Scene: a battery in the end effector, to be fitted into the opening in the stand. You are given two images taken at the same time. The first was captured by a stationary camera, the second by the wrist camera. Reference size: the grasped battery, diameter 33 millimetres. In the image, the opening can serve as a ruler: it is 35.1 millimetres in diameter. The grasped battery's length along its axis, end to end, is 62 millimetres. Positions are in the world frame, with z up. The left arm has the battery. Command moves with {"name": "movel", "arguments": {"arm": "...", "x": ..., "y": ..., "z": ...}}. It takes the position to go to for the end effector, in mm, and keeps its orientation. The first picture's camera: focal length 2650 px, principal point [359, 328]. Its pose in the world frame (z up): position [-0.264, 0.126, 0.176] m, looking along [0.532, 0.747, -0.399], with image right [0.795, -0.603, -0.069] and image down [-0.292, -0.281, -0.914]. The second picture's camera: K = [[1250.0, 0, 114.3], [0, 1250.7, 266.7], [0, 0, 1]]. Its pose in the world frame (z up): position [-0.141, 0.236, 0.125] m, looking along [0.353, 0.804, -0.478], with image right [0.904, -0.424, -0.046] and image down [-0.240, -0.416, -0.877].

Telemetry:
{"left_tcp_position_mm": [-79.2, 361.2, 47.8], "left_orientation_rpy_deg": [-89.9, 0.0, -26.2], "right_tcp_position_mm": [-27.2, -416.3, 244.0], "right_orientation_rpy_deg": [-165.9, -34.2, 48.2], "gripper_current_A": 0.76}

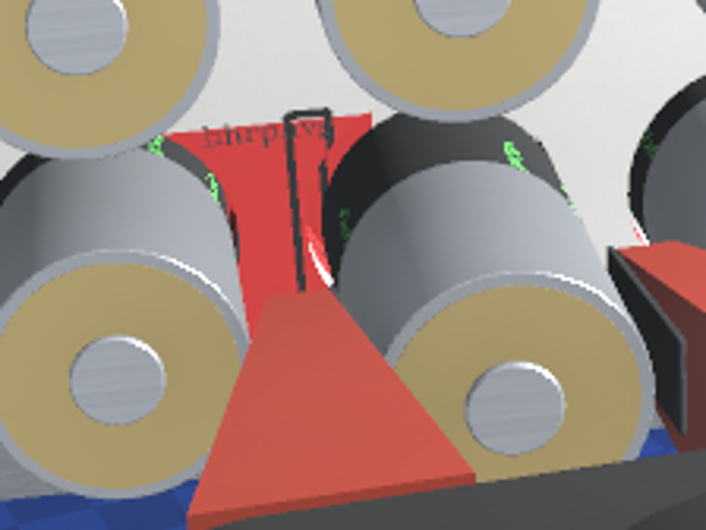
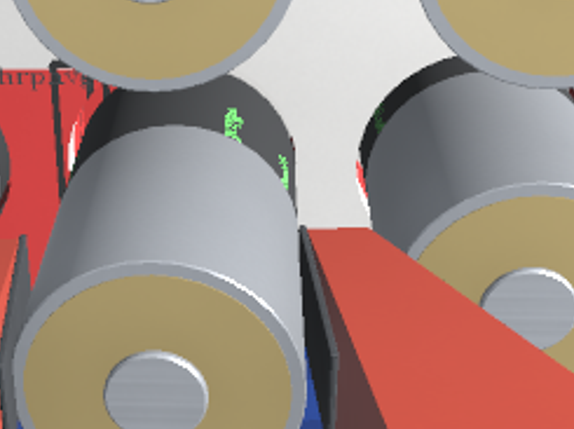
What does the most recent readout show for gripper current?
0.76 A
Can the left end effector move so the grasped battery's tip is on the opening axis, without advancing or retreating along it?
{"name": "movel", "arguments": {"arm": "left", "x": -79.9, "y": 361.6, "z": 47.6}}
